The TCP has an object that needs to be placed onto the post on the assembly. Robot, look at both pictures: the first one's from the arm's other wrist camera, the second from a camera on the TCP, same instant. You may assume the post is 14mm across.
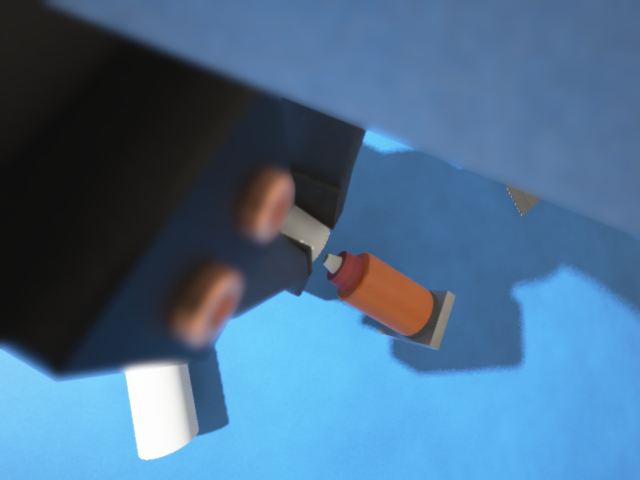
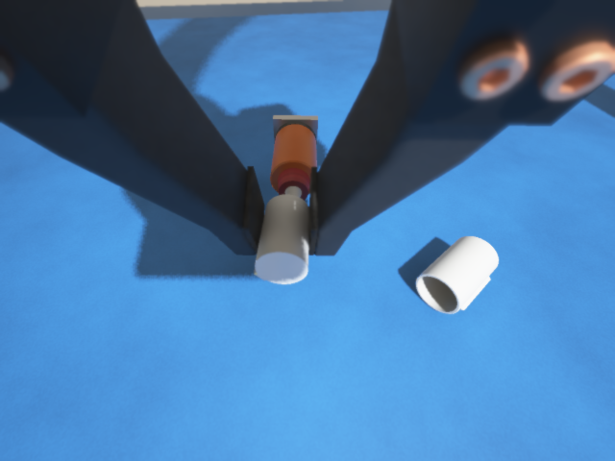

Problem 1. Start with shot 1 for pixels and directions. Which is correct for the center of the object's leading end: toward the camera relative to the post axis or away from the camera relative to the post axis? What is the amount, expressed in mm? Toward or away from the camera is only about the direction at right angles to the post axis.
away, 1.6 mm
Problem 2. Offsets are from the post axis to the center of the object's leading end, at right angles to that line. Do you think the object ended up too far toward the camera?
No
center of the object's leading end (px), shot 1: [315, 247]
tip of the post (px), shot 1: [325, 258]
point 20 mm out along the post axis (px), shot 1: [278, 230]
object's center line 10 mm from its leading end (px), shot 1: [293, 233]
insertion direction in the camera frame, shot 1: [0.83, 0.51, 0.25]
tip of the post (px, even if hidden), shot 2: [293, 200]
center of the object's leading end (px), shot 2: [287, 211]
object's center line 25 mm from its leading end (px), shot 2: [282, 260]
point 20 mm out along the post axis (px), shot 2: [291, 238]
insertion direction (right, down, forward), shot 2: [0.00, -0.74, 0.67]
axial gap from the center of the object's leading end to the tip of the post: 4.9 mm
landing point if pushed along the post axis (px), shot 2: [288, 202]
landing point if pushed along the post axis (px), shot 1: [326, 254]
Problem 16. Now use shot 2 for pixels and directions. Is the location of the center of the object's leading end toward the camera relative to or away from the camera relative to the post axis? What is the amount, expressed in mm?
away, 1.2 mm
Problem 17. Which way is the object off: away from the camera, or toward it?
away
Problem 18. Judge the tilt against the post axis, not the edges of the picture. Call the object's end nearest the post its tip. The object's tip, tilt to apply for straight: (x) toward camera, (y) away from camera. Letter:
x
